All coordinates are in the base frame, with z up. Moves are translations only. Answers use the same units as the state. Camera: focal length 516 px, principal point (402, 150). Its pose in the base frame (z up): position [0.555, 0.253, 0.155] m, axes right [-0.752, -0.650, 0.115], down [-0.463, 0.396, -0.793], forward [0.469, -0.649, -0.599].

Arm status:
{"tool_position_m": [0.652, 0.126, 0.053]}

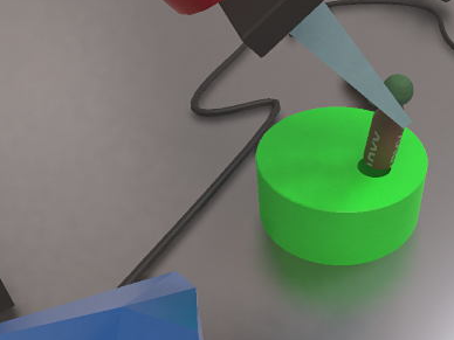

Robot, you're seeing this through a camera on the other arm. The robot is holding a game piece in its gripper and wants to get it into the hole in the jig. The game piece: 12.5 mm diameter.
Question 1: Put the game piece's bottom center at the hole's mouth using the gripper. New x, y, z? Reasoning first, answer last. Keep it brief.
Now at [0.652, 0.126, 0.053]
Move by [-0.001, 0.004, -0.001]
x: 0.652 - 0.001 = 0.651
y: 0.126 + 0.004 = 0.130
z: 0.053 - 0.001 = 0.052
Answer: [0.651, 0.130, 0.052]
